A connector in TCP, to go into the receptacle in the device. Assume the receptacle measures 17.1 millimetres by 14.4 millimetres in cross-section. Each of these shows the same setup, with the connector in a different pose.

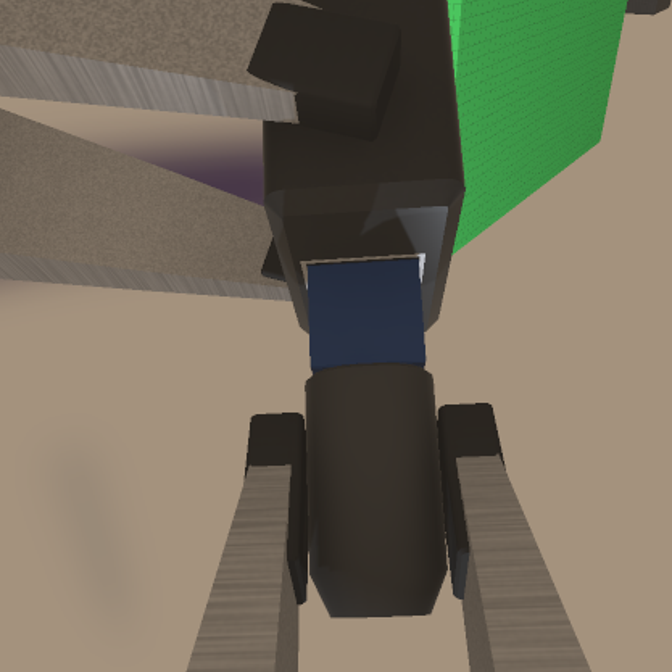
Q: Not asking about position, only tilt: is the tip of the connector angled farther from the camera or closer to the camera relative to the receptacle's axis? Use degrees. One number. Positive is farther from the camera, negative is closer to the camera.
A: 0.0

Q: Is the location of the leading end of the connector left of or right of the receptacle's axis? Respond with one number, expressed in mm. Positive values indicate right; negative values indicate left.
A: 0

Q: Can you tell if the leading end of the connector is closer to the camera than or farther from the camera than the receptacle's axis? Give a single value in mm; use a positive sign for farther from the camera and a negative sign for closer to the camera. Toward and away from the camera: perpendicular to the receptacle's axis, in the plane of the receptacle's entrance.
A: 0
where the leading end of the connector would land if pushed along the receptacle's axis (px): (363,280)
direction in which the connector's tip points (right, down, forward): [-0.03, -0.96, 0.26]

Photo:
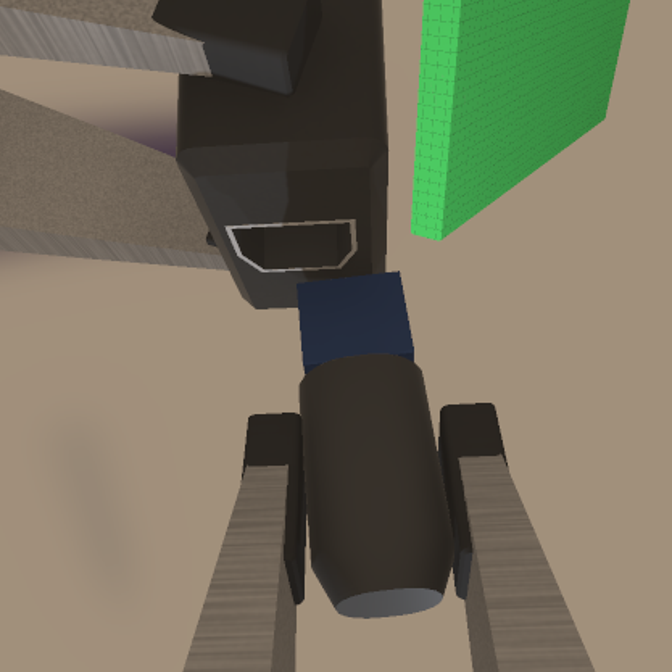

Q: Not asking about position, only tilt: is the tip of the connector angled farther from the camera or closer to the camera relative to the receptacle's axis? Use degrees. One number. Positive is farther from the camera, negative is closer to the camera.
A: 18.8

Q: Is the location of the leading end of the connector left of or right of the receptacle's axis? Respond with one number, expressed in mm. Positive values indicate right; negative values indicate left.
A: 9

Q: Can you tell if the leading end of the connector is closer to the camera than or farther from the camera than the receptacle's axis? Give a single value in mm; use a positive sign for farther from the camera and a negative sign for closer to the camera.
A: 13
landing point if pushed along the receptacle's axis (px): (349,281)
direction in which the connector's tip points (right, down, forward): [-0.08, -0.84, 0.53]

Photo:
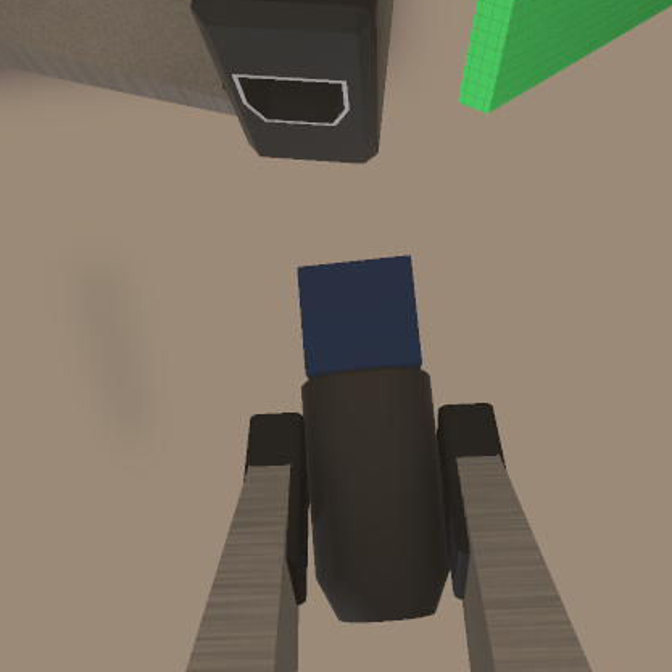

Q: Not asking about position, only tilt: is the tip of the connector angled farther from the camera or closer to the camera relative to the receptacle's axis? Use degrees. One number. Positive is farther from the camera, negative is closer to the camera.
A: 6.7

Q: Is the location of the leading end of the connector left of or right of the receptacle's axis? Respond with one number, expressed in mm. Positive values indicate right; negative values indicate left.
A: 13

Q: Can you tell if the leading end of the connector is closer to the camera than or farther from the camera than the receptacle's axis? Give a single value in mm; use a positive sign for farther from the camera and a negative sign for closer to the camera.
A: -10
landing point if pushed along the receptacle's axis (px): (375,82)
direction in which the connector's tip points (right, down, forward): [-0.08, -0.98, 0.16]

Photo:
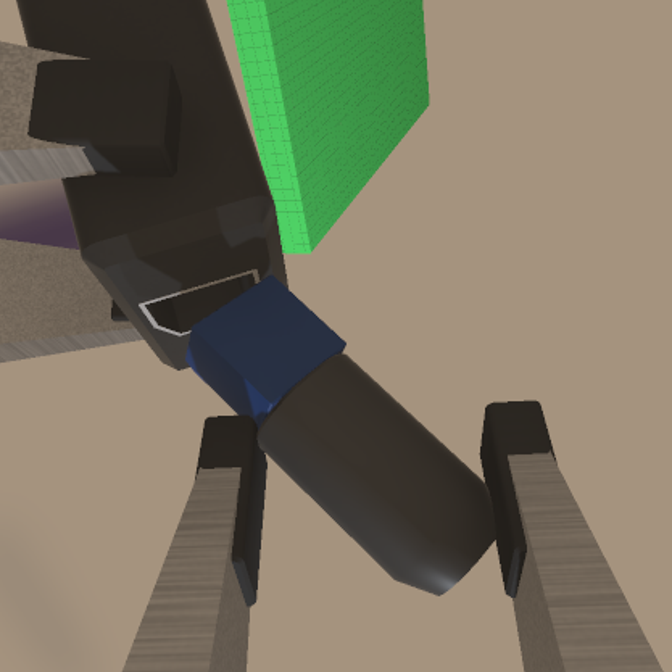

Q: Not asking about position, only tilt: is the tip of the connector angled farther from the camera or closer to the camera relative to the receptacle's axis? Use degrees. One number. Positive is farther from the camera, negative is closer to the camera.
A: 0.0

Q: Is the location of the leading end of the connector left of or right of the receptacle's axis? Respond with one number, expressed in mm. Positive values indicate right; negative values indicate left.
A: 2

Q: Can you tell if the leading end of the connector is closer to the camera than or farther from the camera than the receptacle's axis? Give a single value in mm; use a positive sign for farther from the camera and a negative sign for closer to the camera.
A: -3
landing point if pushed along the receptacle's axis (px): (216,296)
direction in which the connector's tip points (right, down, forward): [-0.72, -0.68, 0.16]

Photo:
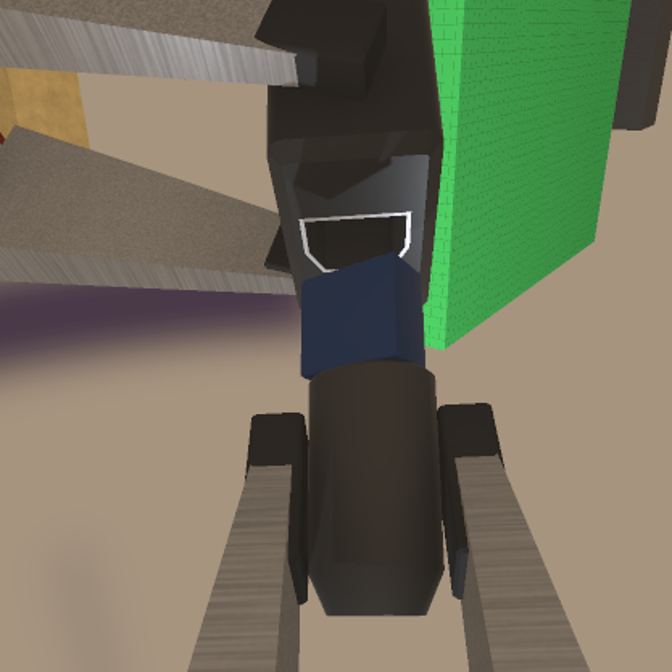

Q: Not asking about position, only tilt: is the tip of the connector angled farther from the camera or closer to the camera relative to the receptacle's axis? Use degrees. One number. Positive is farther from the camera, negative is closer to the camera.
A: -6.0

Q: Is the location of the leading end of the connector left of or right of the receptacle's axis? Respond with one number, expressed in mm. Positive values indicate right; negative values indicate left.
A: 2

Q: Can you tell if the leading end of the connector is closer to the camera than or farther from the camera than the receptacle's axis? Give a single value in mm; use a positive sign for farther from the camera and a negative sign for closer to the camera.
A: -6
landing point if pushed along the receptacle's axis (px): (366,221)
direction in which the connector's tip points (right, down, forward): [0.00, -0.96, 0.29]

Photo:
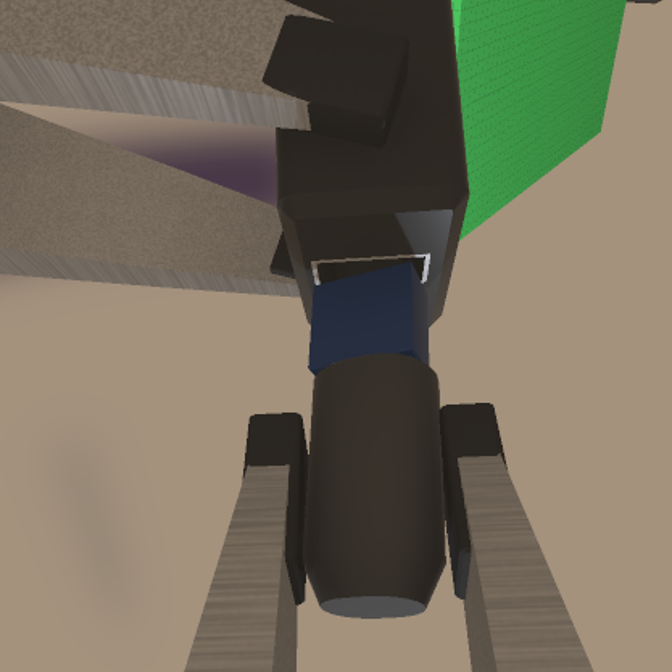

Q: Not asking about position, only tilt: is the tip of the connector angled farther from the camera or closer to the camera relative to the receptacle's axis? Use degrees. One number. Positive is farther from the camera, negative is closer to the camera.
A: 14.7

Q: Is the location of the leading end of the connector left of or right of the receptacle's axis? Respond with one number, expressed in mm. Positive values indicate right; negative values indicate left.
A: 1

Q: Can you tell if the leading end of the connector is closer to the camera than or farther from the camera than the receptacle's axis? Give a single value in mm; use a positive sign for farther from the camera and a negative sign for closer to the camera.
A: 2
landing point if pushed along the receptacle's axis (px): (375,283)
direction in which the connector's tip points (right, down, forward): [0.04, -0.87, 0.48]

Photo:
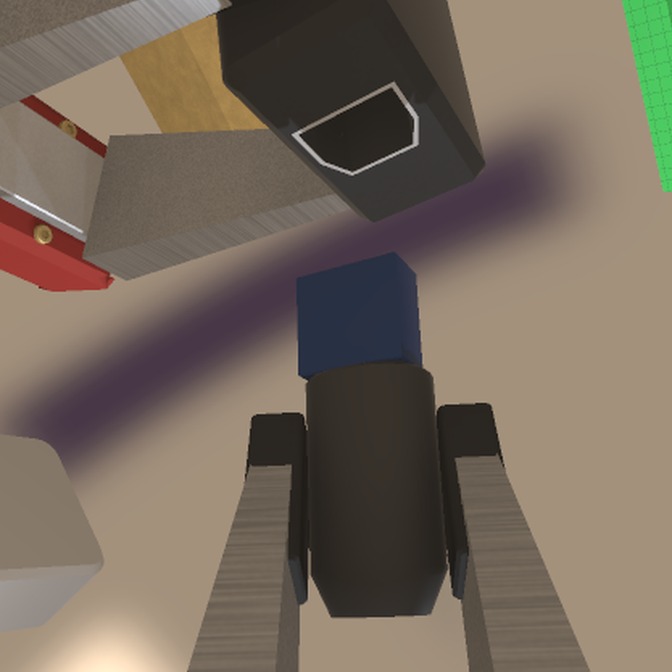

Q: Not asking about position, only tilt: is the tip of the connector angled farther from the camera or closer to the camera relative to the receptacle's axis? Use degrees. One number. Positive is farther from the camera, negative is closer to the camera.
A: -2.6

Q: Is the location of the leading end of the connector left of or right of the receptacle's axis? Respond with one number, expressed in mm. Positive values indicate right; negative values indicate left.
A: -4

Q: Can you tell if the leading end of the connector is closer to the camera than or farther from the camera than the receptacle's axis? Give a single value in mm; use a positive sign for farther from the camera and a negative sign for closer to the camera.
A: 3
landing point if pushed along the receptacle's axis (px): (342,150)
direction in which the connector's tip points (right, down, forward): [-0.03, -0.96, 0.26]

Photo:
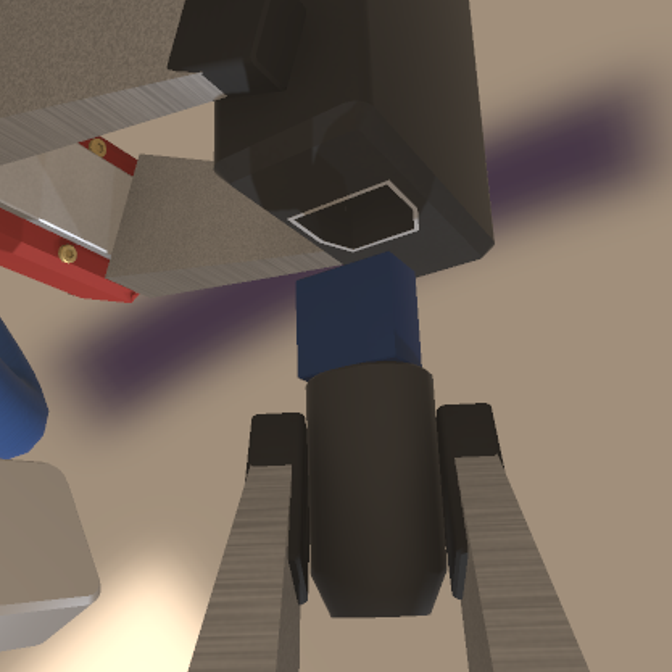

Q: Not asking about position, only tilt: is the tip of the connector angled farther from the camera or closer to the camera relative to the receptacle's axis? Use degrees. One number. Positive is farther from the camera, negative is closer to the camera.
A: -0.2

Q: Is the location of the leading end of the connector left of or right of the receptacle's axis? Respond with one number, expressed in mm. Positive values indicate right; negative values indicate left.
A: 0

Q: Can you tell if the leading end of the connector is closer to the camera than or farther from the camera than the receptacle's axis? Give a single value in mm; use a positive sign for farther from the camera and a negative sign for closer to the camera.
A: 0
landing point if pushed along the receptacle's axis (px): (360,222)
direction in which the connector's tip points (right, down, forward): [-0.03, -0.96, 0.26]
